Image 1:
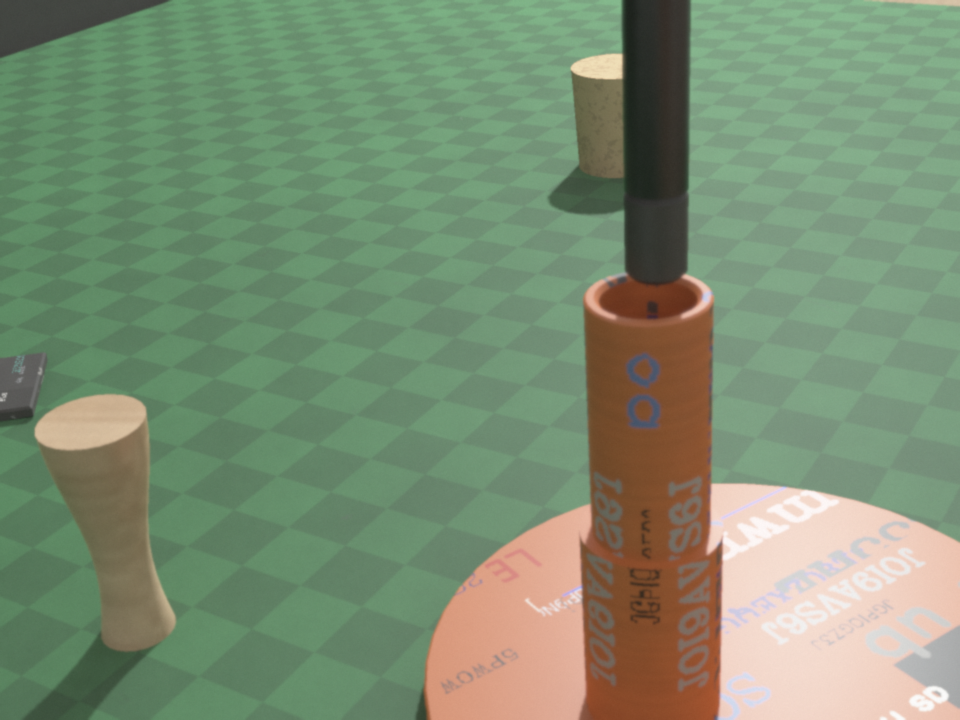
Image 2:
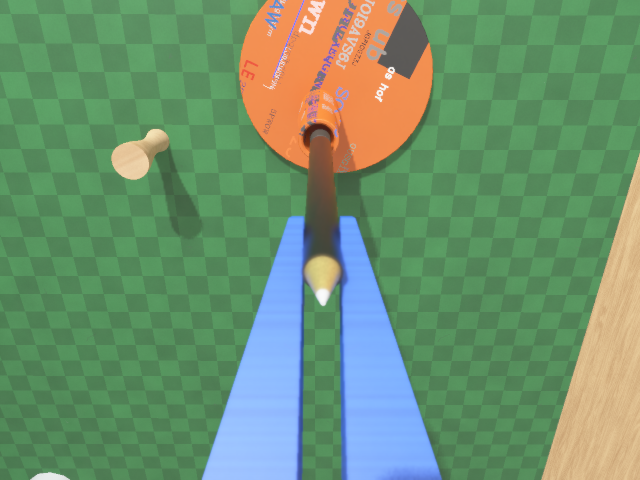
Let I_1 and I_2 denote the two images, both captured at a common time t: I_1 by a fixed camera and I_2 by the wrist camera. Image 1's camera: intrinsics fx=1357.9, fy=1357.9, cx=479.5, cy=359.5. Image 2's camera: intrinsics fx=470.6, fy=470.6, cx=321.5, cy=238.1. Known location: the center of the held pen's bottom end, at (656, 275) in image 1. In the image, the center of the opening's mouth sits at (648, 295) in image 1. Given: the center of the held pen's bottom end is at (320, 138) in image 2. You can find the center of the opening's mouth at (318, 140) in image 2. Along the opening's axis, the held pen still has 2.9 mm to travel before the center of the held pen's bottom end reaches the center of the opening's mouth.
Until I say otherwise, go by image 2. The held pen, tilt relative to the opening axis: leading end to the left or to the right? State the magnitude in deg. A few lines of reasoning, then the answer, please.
Leading end at (320, 138)
50 mm back along its center line: (320, 171)
If it were straight, that would be at (320, 172)
The difference has a component of 0.8 px to the right
At about 2.77 px/mm, that's 0.8 / 2.77 = 0.3 mm
Its rear end leans asin(0.3 / 50) = 0° that way
Final answer: 0°
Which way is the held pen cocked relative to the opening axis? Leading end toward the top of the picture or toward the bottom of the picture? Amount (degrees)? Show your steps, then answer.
Leading end at (320, 138)
50 mm back along its center line: (320, 171)
If it were straight, that would be at (320, 172)
The difference has a component of 0.7 px toward the top of the picture
At about 2.66 px/mm, that's 0.7 / 2.66 = 0.3 mm
Its rear end leans asin(0.3 / 50) = 0° that way
Final answer: 0°
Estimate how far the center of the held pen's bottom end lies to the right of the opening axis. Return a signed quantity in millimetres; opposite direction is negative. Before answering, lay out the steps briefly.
Leading end at (320, 138), opening at (318, 140)
Gap along the axis ≈ 2.9 mm
Pushed straight in, it lands at (320, 137)
Its miss has a component of 1.7 px to the right
Scale that way ≈ 2.16 px/mm
Offset = 1.7 / 2.16 = 0.8 mm
Final answer: 0.8
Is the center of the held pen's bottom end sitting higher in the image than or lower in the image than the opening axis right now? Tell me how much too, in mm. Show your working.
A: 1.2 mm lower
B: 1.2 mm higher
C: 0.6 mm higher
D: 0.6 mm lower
Leading end at (320, 138), opening at (318, 140)
Gap along the axis ≈ 2.9 mm
Pushed straight in, it lands at (320, 137)
Its miss has a component of 2.5 px toward the top of the picture
Scale that way ≈ 2.14 px/mm
Offset = 2.5 / 2.14 = 1.2 mm
Final answer: B
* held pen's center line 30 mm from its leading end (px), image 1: (656, 75)
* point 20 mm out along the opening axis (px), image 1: (646, 167)
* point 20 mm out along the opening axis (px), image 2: (318, 151)
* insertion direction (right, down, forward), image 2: [0.00, -0.43, 0.90]
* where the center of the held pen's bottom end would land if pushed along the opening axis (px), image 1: (656, 293)
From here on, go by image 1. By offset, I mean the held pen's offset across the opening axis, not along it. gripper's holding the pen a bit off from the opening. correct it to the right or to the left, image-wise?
to the left
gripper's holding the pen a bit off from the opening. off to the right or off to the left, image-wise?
to the right
